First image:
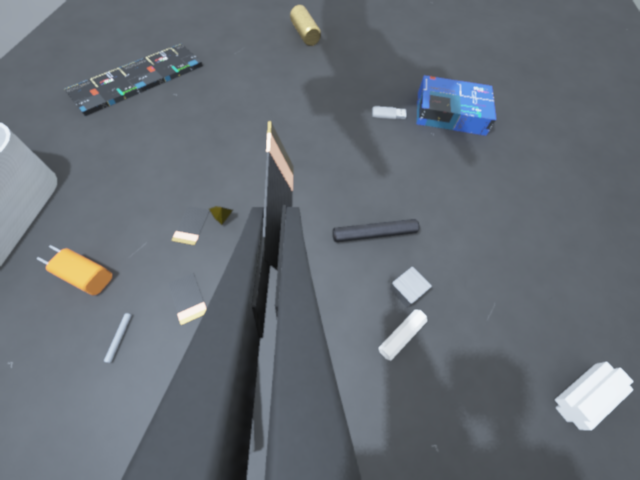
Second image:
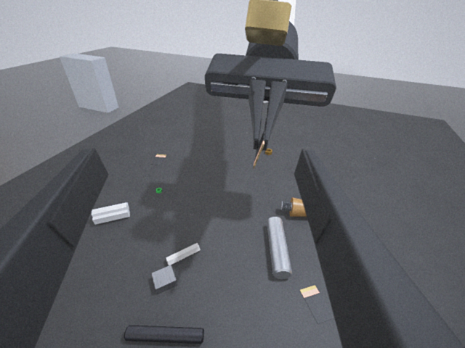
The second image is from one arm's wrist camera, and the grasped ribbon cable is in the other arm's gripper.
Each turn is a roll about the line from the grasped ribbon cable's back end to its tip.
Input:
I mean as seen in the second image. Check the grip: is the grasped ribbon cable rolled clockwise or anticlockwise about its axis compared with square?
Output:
Clockwise
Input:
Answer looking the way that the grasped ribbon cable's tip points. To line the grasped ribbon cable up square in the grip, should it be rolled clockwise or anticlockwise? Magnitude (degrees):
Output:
14° clockwise
